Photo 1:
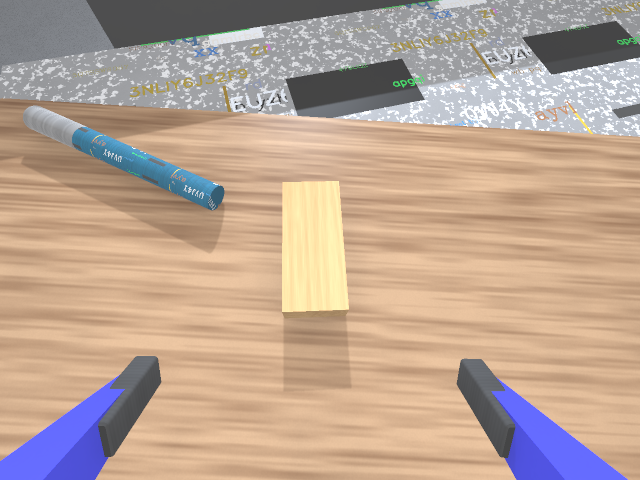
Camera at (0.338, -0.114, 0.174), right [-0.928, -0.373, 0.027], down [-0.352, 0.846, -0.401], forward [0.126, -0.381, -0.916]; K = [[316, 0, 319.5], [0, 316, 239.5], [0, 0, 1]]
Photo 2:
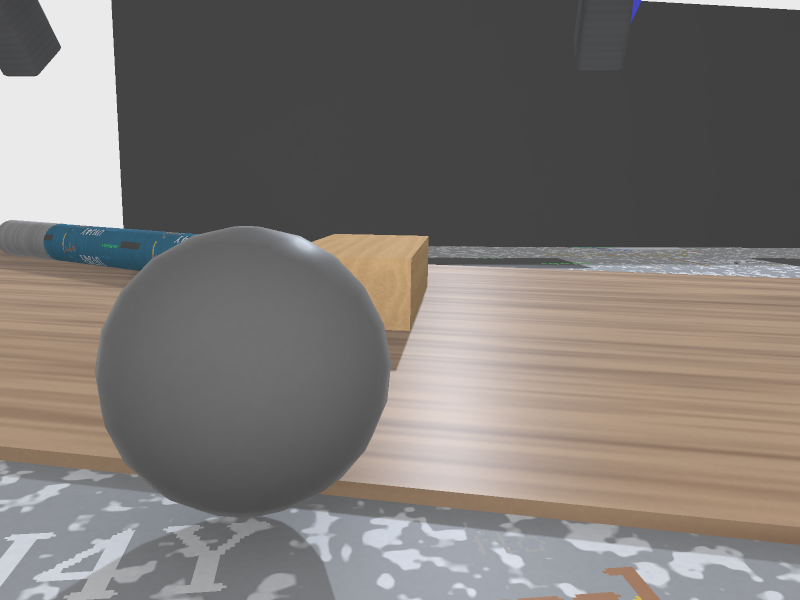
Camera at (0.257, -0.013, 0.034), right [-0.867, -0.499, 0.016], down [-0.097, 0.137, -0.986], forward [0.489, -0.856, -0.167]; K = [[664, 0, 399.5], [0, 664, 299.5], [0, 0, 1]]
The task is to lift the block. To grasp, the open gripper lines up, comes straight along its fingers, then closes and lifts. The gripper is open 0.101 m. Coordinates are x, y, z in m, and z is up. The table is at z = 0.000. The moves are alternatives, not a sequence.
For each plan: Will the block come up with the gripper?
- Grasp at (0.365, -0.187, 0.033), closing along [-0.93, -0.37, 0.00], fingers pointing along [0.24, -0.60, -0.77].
No.
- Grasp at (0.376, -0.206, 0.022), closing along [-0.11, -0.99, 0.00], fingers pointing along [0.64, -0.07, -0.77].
No.
